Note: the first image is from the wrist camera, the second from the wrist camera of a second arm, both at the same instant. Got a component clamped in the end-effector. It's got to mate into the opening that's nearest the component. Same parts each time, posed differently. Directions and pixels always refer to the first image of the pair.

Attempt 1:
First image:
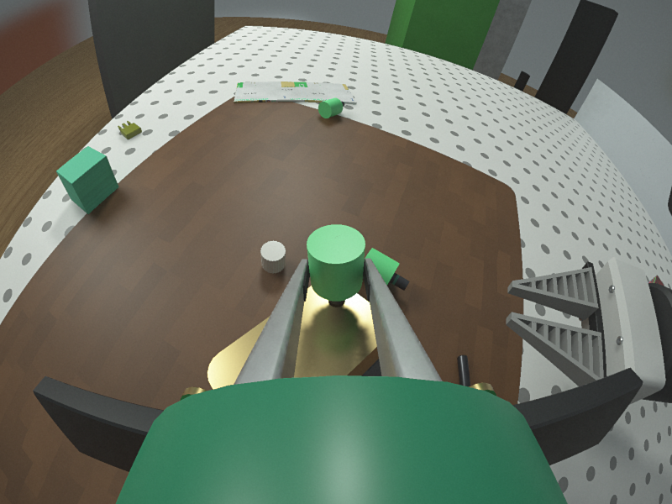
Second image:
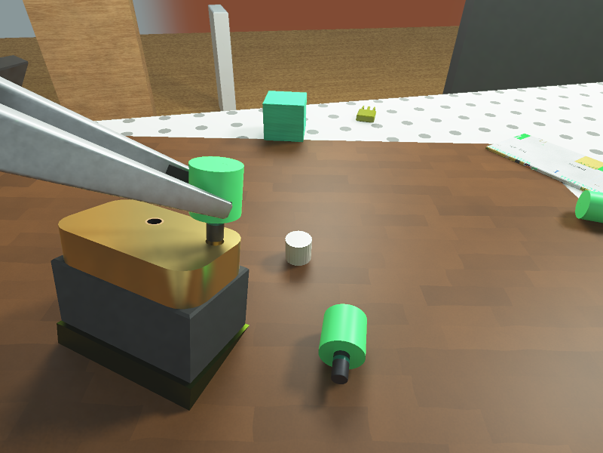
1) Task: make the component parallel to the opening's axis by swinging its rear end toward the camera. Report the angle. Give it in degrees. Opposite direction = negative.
0.0
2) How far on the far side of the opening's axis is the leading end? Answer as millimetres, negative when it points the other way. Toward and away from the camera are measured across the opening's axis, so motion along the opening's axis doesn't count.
0
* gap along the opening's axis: 1 mm

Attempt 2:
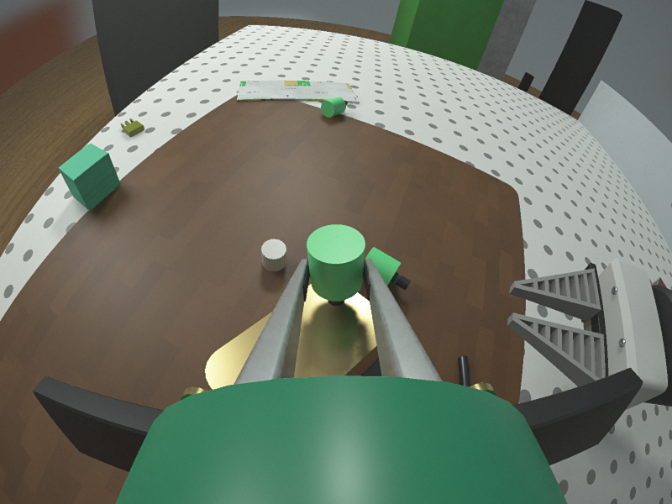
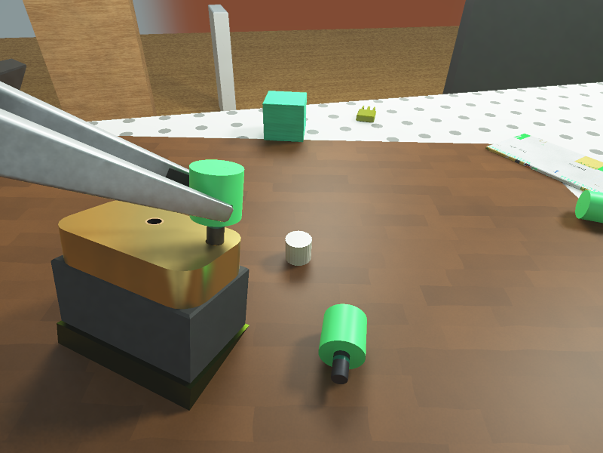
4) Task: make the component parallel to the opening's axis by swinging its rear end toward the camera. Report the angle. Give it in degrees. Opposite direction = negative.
0.0
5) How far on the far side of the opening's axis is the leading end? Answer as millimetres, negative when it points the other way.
0
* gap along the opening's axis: 0 mm
